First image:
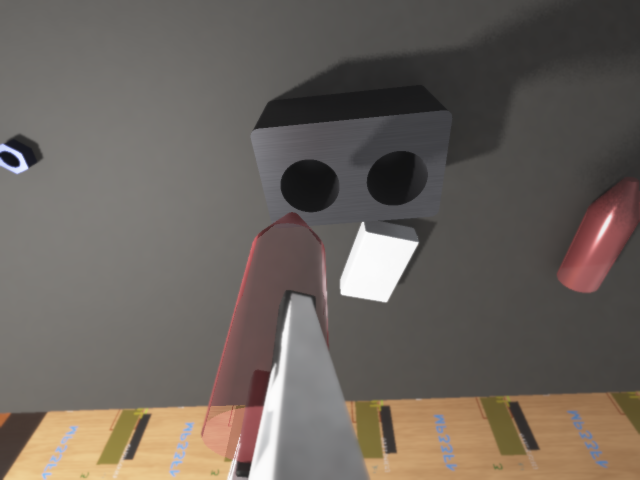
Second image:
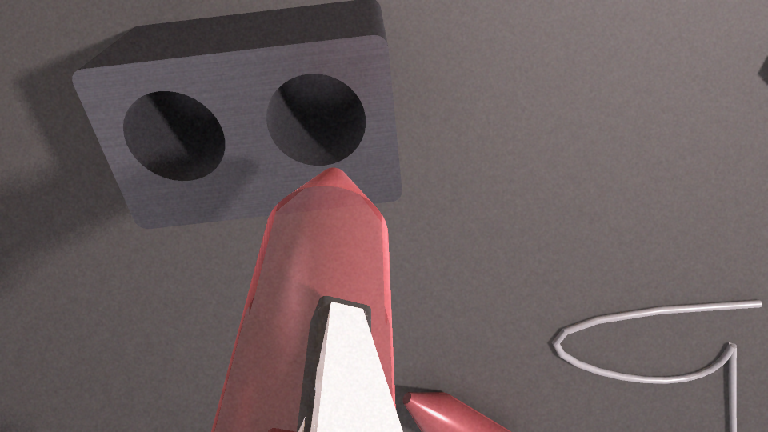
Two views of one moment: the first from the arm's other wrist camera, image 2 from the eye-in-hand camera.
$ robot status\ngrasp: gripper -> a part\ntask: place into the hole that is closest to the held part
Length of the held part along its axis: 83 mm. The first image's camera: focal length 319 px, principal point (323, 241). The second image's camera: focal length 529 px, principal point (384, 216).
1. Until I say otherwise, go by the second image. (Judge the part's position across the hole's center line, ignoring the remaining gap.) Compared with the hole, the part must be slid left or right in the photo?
Left

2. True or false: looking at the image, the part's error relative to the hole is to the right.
True

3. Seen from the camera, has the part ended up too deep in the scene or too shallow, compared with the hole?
Too deep

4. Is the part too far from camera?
Yes

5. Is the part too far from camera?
Yes

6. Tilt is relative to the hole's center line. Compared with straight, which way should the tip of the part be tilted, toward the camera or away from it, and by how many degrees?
Away from the camera, 2°

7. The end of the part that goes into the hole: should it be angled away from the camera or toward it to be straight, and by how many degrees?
Away from the camera, 2°

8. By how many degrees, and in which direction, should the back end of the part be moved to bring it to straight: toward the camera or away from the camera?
2°, toward the camera
